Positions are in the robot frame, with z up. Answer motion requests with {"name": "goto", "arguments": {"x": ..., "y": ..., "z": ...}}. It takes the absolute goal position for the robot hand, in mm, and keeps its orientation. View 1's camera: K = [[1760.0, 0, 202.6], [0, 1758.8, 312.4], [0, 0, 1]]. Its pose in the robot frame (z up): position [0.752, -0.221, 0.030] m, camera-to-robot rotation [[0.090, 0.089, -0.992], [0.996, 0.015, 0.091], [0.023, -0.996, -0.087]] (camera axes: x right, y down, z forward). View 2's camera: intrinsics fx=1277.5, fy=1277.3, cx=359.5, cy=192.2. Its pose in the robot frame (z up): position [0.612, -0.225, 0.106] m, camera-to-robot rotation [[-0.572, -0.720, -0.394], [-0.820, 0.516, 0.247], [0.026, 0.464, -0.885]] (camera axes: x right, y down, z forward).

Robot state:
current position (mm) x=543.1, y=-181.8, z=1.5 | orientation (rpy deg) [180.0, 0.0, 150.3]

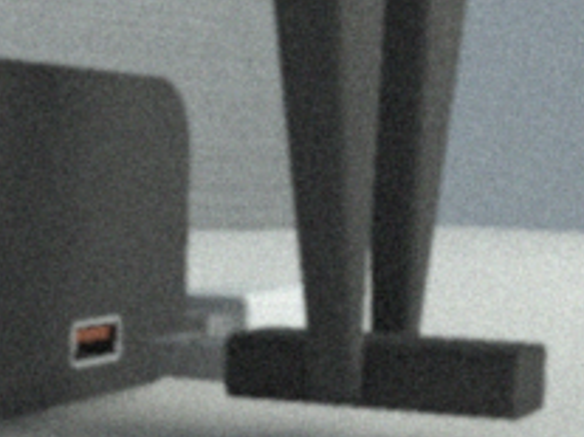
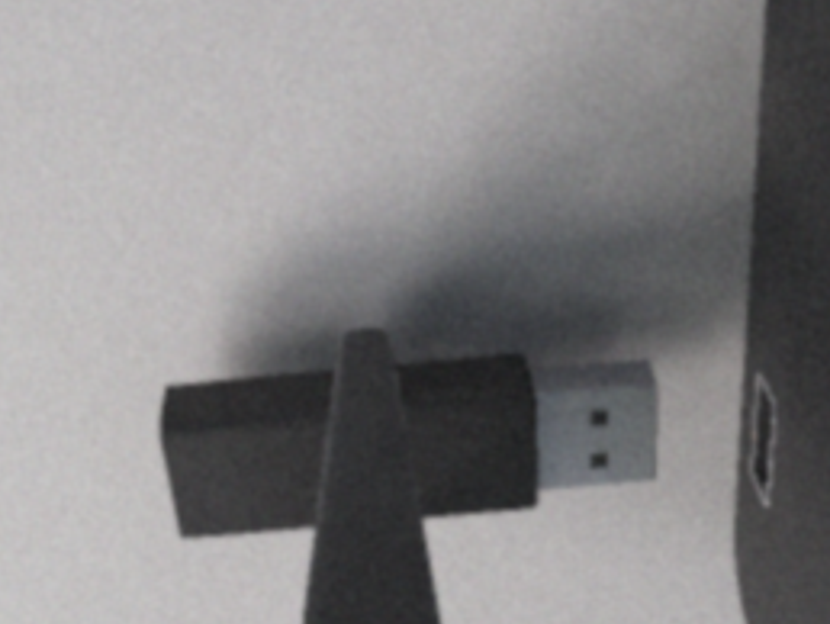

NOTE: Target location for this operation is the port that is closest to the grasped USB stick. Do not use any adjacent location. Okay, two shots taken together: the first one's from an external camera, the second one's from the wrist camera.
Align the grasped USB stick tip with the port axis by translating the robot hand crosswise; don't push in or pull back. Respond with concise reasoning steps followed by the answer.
Now at x=543.1, y=-181.8, z=1.5
Move by x=-2.8, y=1.6, z=0.6
x: 543.1 - 2.8 = 540.3
y: -181.8 + 1.6 = -180.2
z: 1.5 + 0.6 = 2.1
=> {"name": "goto", "arguments": {"x": 540.3, "y": -180.2, "z": 2.1}}
